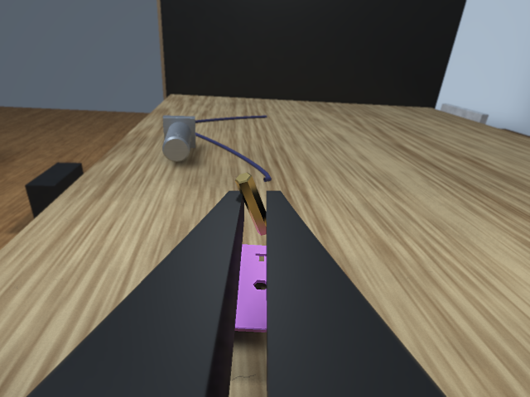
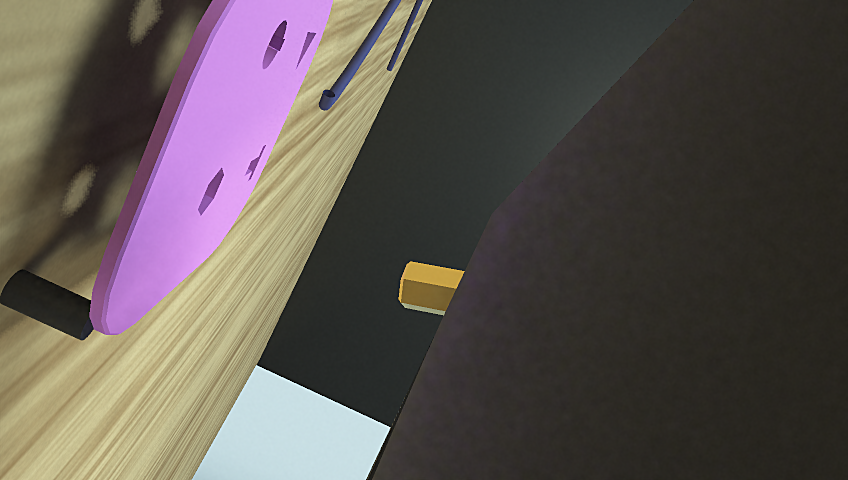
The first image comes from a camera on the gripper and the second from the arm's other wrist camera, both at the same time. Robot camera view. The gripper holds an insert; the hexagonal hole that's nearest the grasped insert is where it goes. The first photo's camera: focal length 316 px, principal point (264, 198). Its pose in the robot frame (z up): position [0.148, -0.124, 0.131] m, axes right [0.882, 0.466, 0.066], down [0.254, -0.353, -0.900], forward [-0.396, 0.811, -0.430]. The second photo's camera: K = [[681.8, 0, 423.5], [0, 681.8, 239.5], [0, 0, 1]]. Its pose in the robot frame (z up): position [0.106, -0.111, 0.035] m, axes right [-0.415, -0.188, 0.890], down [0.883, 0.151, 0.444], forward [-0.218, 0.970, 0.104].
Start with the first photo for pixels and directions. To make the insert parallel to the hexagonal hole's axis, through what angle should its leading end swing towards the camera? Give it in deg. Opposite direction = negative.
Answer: 14

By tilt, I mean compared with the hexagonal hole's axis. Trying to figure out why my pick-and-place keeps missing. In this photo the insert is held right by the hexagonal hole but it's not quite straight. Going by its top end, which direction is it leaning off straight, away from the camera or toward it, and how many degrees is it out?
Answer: Toward the camera, 14°

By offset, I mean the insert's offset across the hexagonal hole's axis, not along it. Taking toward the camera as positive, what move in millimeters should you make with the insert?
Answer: 1 mm

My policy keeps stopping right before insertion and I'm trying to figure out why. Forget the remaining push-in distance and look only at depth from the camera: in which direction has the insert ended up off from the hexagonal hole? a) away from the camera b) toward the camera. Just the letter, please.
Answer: a

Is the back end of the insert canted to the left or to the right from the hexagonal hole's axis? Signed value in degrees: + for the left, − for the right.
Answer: 20

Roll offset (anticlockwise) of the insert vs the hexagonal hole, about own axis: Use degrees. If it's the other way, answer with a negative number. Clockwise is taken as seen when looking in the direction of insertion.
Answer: 0
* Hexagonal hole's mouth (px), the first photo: (260, 284)
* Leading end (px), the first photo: (265, 230)
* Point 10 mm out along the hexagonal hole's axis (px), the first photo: (262, 270)
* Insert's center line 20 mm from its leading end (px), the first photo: (252, 201)
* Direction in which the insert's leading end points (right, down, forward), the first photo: [0.29, 0.75, 0.59]
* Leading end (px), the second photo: (404, 284)
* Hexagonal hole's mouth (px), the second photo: (211, 191)
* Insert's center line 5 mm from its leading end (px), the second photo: (433, 289)
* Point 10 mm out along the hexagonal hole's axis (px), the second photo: (268, 219)
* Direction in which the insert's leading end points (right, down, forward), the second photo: [-0.97, -0.17, 0.20]
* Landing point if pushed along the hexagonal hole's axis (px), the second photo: (213, 190)
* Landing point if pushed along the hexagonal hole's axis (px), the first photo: (261, 283)
